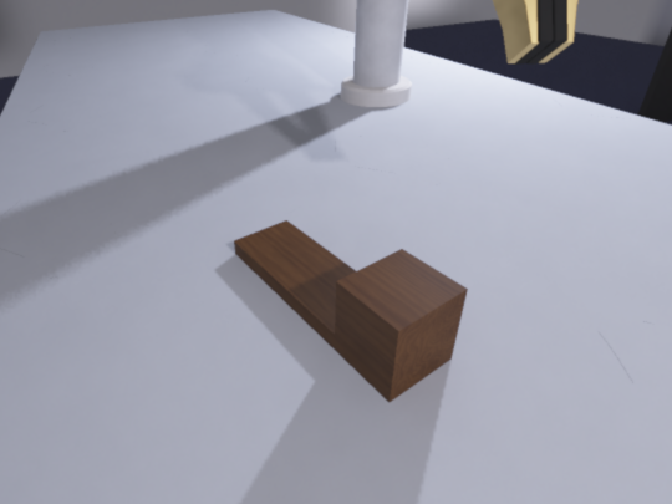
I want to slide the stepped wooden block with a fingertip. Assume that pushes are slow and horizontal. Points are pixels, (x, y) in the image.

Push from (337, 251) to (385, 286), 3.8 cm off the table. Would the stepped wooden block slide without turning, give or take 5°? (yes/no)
yes
